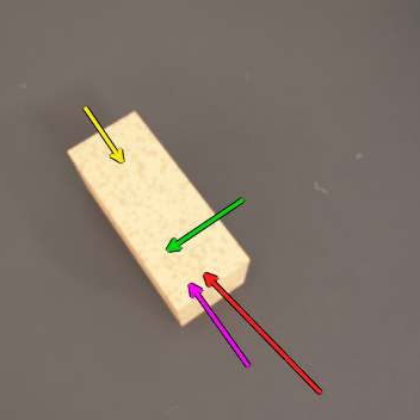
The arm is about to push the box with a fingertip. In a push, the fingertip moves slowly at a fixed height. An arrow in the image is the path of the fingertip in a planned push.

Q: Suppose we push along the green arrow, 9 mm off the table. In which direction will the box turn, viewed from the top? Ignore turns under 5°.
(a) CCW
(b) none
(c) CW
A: c

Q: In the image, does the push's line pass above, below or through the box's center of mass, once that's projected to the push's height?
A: Below it

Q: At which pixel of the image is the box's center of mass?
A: [158, 219]

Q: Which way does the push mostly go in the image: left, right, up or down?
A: left

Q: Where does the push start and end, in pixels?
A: From [242, 200] to [169, 249]
